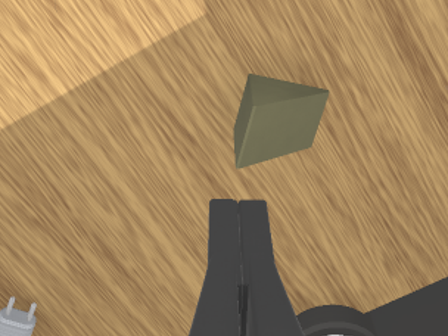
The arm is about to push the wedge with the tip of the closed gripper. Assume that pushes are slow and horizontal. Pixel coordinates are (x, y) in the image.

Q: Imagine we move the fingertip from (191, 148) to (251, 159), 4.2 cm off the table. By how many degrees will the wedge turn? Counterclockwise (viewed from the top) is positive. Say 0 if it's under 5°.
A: 24

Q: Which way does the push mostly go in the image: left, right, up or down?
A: right
